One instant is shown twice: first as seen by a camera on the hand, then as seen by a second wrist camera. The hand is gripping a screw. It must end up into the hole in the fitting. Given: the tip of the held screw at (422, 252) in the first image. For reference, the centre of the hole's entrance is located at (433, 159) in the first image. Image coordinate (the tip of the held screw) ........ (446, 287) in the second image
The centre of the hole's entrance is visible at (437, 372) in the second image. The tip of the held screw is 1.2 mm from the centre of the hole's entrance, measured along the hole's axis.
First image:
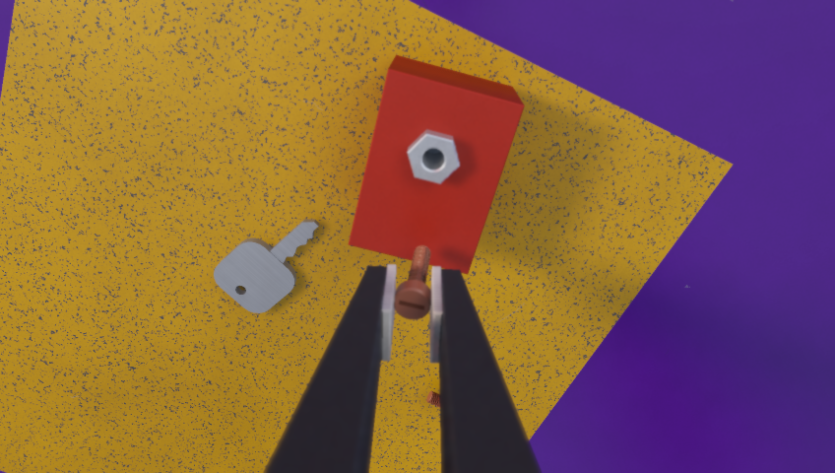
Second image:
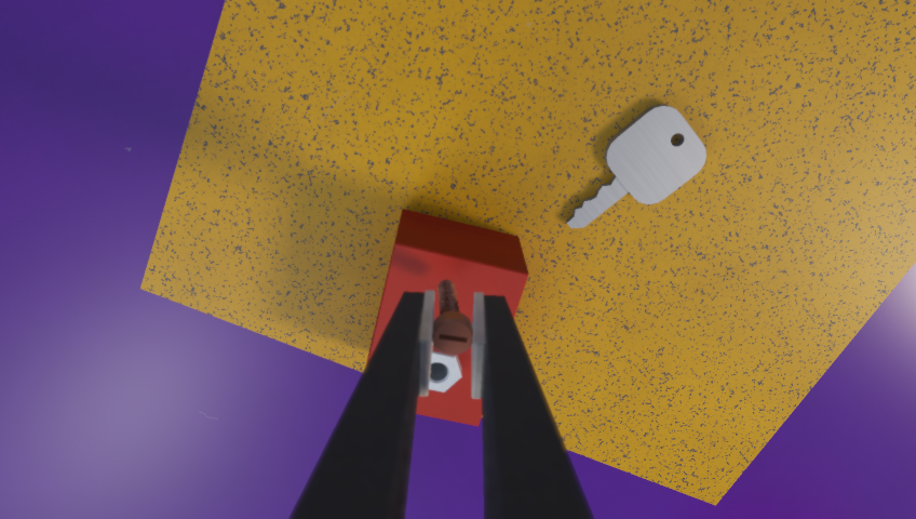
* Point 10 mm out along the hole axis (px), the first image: (432, 171)
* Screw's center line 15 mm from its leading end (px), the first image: (417, 278)
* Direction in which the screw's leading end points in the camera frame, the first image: [0.10, -0.44, 0.89]
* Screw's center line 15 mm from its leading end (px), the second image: (449, 312)
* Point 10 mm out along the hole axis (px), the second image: (436, 393)
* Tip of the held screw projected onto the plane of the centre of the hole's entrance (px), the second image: (446, 285)
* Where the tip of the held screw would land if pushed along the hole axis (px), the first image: (422, 250)
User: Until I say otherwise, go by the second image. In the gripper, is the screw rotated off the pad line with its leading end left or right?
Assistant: Left
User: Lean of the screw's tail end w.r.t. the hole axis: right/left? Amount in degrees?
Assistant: 3.6 deg right
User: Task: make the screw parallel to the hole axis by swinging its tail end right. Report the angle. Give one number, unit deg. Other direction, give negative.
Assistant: -3.6
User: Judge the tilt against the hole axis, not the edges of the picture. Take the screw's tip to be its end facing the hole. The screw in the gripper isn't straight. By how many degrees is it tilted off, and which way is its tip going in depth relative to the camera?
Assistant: 1.7°, tip away from the camera
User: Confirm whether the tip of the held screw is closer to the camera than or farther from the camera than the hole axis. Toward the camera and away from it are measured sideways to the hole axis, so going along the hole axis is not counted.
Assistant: Closer
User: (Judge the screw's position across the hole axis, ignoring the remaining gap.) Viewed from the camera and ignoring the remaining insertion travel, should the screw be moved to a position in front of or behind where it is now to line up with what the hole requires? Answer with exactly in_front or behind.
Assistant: behind
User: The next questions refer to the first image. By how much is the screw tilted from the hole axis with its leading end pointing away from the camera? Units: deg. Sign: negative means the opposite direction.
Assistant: -1.8
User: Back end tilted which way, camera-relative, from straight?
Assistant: Away from the camera.
